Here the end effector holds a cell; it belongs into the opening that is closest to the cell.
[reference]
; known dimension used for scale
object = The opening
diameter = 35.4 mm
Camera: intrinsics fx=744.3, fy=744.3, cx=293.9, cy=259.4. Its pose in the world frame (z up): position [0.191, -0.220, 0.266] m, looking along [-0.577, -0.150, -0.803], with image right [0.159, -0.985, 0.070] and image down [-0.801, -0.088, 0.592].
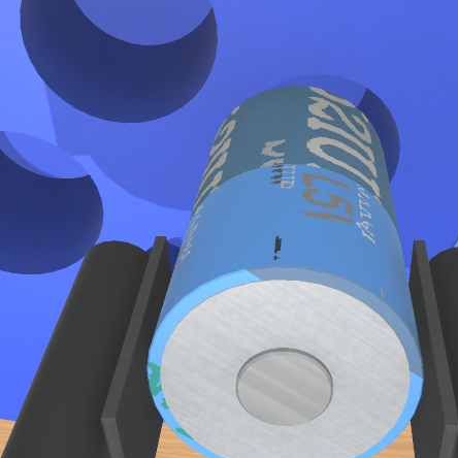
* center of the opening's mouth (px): (315, 155)
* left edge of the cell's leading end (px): (212, 181)
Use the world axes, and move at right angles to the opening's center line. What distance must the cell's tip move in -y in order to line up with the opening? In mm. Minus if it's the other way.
5.3
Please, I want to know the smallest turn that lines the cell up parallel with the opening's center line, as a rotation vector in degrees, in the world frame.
[6, -4, 0]
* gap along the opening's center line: 13.0 mm
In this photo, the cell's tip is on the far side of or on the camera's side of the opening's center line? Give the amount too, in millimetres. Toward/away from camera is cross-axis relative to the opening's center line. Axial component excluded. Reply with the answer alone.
4.9 mm to the camera's side
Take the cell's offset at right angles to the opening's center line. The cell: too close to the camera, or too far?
Too close
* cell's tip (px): (297, 169)
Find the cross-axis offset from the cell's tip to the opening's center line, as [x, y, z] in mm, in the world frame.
[-3.4, -5.3, 0.0]
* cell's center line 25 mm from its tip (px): (293, 235)
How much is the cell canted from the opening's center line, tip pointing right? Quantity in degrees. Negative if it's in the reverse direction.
5
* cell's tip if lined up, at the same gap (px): (321, 188)
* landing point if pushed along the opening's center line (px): (292, 138)
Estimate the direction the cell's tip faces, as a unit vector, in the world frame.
[-0.07, -0.11, -0.99]
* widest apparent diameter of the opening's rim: 171 px
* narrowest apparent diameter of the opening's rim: 151 px
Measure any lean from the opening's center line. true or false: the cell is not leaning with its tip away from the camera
false
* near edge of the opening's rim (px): (302, 76)
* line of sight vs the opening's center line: 29°
